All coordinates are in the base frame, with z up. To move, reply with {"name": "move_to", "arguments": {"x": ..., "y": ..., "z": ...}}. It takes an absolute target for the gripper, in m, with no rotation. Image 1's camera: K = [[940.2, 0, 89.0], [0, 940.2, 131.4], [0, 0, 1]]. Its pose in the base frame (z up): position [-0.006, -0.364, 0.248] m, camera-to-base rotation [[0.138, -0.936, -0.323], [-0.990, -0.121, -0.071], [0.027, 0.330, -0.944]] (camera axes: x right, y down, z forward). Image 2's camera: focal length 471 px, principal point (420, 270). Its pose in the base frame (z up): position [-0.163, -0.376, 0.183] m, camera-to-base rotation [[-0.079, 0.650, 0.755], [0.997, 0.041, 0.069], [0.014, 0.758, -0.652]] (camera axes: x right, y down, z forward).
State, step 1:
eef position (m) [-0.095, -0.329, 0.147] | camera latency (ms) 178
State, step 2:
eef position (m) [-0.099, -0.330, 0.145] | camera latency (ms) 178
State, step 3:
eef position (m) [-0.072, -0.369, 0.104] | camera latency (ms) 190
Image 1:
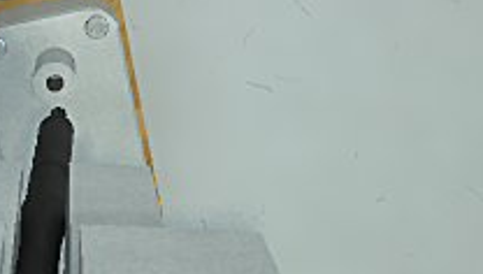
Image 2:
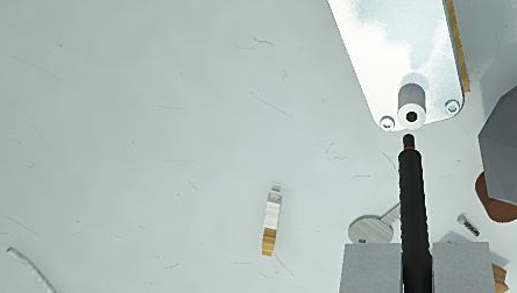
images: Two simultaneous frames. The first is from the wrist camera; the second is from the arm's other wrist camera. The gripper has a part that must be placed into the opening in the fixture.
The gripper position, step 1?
[-0.095, -0.329, 0.147]

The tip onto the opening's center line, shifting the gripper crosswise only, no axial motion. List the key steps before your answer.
Now at [-0.072, -0.369, 0.104]
Move by [0.002, 0.001, 0.000]
x: -0.072 + 0.002 = -0.070
y: -0.369 + 0.001 = -0.368
z: 0.104 + 0.000 = 0.104
=> {"name": "move_to", "arguments": {"x": -0.070, "y": -0.368, "z": 0.104}}
